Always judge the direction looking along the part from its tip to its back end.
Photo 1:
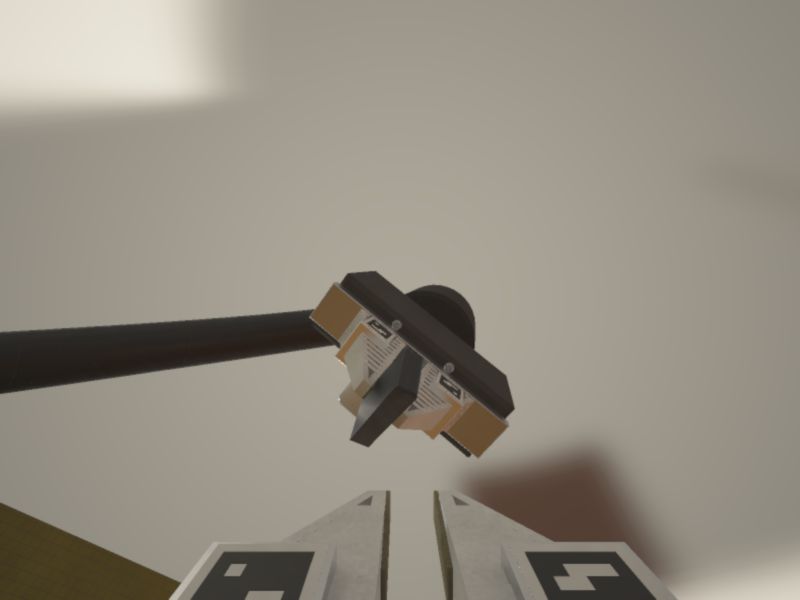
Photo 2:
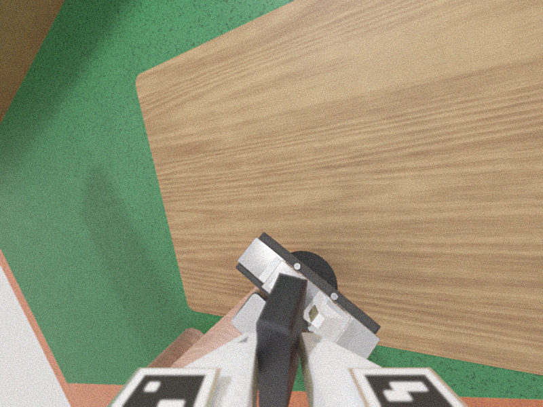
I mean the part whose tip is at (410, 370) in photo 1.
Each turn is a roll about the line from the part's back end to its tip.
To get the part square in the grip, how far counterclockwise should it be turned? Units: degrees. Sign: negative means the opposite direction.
-19.9
